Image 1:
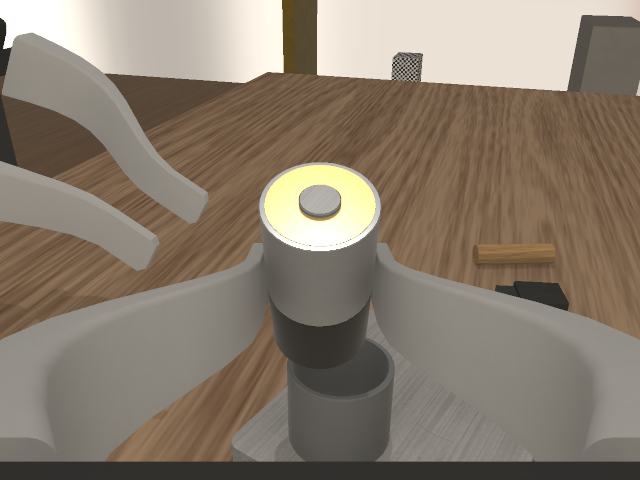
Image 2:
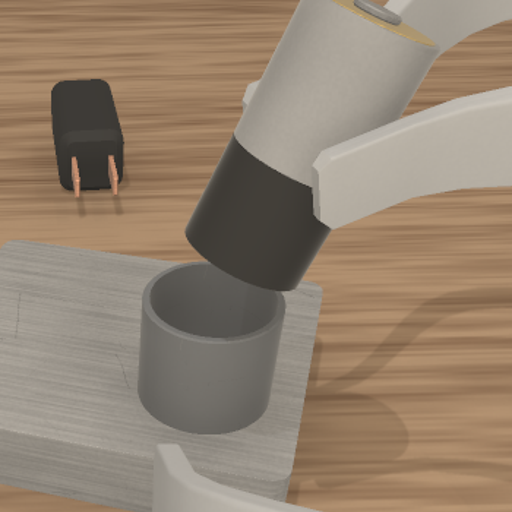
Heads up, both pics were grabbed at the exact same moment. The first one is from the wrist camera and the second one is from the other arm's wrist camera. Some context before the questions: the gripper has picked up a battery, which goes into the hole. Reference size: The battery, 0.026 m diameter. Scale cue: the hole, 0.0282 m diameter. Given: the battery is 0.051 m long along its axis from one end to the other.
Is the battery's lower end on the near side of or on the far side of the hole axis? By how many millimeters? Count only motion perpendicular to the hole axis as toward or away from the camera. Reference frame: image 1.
Near side, 2.1 mm
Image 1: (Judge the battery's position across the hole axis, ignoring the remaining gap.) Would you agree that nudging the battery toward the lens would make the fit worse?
Yes
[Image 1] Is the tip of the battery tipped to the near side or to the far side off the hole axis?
Far side
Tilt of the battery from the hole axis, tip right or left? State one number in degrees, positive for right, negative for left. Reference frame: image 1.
0
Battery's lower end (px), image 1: [319, 327]
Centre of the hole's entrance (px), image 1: [340, 363]
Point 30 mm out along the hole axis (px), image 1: [343, 273]
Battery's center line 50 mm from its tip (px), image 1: [319, 202]
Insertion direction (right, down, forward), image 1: [-0.01, 0.89, 0.45]
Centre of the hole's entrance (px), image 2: [213, 299]
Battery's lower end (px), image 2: [241, 257]
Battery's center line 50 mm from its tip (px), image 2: [375, 14]
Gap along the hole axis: 14.0 mm
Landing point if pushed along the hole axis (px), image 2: [233, 312]
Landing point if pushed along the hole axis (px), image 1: [319, 367]
